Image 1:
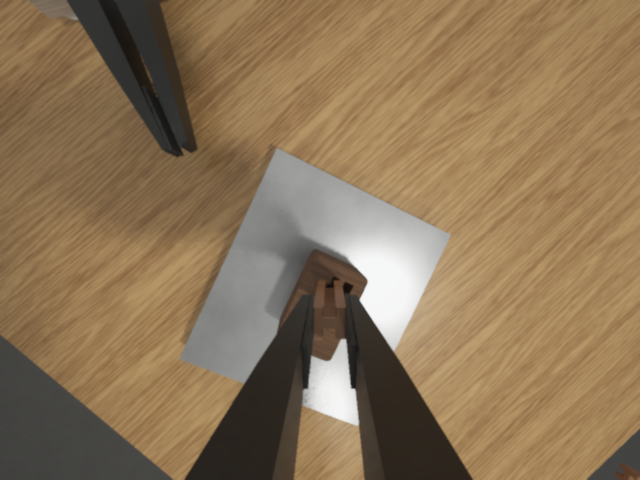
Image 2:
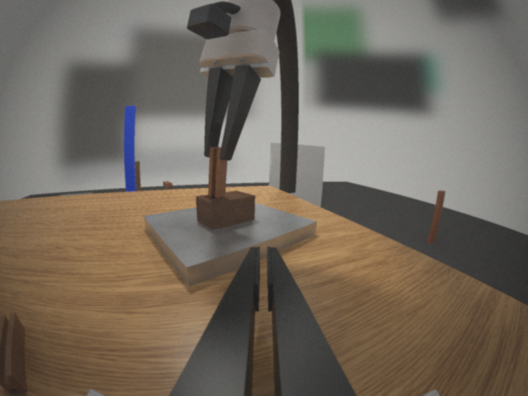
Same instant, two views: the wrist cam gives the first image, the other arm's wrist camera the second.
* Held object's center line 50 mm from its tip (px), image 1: (329, 318)
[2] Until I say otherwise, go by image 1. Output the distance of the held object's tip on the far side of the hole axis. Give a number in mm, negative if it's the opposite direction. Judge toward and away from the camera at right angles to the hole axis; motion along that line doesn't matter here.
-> -2.6
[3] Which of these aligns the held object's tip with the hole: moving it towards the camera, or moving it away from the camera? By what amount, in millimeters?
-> Away, 2.6 mm
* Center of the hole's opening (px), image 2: (213, 196)
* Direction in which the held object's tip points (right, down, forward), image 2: [-0.11, 0.95, 0.31]
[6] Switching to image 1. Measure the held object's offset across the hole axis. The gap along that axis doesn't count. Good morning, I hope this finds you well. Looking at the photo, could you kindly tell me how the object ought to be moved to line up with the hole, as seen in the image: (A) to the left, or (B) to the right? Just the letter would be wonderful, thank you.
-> B
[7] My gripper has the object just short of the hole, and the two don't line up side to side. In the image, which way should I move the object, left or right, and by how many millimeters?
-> Right, 4.6 mm
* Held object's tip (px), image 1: (329, 291)
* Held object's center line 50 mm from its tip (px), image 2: (219, 152)
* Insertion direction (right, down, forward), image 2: [-0.03, 0.98, 0.22]
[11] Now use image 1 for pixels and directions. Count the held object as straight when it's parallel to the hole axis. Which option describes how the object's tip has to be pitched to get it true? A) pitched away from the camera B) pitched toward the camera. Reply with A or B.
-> B
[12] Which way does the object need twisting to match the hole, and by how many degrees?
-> Clockwise, 25°
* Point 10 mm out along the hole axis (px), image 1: (339, 296)
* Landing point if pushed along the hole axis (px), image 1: (329, 290)
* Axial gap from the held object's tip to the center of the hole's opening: 2.2 mm
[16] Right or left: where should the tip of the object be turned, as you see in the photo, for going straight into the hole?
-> left
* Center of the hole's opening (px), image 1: (337, 291)
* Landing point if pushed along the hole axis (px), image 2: (216, 197)
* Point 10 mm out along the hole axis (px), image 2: (213, 188)
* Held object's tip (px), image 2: (216, 195)
